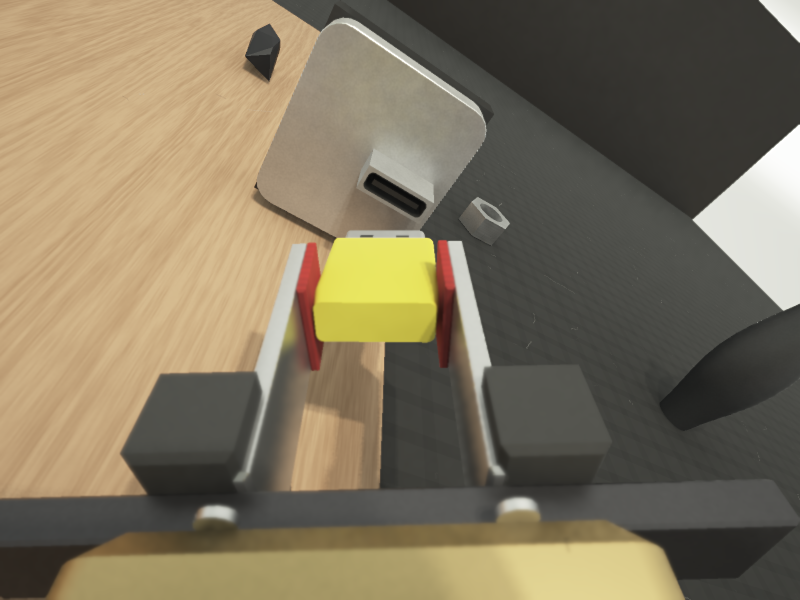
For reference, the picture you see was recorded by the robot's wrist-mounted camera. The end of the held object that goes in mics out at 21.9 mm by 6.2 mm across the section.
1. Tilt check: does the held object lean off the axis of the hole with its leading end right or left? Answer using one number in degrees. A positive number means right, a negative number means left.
0

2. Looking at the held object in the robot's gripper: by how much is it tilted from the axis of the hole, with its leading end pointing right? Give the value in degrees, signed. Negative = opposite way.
0

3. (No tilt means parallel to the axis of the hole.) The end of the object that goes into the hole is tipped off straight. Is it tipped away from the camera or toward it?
away

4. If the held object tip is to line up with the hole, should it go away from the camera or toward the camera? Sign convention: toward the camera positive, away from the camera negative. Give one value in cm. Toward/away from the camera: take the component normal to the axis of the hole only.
-0.1

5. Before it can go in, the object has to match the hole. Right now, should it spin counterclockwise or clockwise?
clockwise

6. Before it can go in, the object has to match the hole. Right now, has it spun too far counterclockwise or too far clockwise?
counterclockwise

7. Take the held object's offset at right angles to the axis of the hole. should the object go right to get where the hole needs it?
yes

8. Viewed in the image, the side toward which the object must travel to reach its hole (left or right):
Right
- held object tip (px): [385, 240]
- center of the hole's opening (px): [395, 195]
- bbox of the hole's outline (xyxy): [361, 170, 428, 219]
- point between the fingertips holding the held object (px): [379, 282]
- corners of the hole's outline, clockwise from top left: [371, 170], [428, 204], [418, 219], [361, 186]
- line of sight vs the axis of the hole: 25°
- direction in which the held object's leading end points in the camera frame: [0.02, -0.49, 0.87]
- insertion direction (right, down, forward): [0.04, -0.61, 0.79]
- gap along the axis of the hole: 3.1 cm
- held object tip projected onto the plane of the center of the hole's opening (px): [391, 193]
